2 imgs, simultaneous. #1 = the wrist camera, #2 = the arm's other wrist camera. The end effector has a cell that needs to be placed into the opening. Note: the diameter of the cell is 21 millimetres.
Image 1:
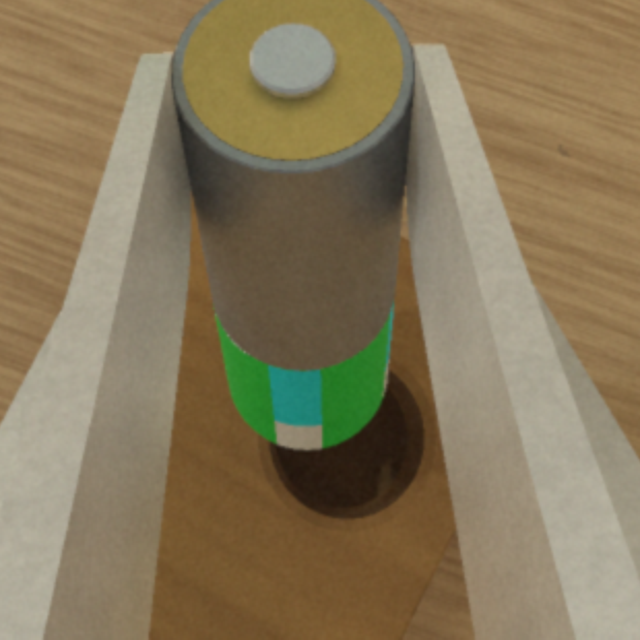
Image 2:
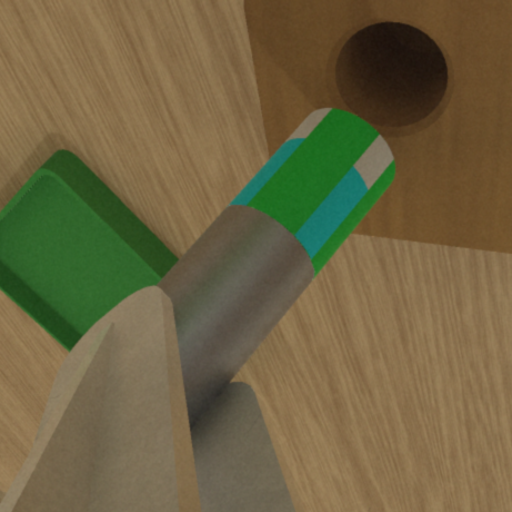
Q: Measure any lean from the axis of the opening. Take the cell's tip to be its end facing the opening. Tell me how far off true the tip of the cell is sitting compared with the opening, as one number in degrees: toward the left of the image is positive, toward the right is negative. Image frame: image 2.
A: -8°
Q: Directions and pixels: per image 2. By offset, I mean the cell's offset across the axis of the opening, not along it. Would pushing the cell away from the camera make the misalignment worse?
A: Yes
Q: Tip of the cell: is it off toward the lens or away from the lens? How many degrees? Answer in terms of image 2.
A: Toward the lens, 16°
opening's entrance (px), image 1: [347, 435]
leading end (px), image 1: [307, 370]
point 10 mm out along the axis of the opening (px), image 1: [349, 435]
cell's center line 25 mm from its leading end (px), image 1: [303, 289]
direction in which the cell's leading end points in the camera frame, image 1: [0.01, 0.59, 0.81]
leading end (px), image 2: [348, 151]
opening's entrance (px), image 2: [386, 81]
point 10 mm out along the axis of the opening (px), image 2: [370, 108]
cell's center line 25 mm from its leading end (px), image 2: [273, 239]
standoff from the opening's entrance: 11.1 mm
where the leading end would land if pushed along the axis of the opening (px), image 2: [366, 120]
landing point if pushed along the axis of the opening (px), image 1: [307, 375]
